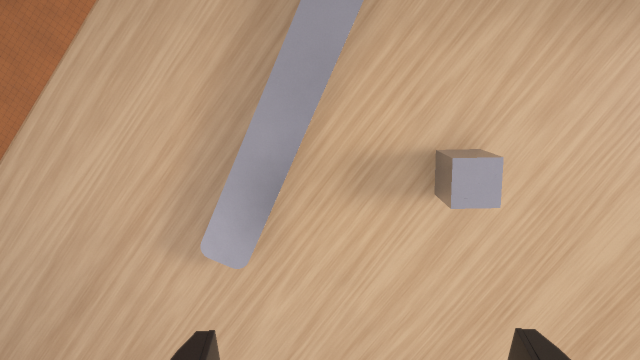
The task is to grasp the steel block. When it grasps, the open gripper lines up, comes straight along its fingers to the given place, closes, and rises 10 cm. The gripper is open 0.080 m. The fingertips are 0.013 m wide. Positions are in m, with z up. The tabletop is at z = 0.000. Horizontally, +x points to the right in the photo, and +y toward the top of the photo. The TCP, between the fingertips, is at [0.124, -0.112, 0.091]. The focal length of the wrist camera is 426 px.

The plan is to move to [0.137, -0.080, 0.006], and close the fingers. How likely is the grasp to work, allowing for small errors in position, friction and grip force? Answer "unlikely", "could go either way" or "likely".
unlikely

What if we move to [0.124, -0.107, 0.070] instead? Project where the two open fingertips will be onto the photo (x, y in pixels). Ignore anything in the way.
[233, 294] and [484, 292]

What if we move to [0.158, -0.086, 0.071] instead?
[339, 233] and [602, 230]

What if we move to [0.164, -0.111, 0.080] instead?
[360, 323] and [630, 321]
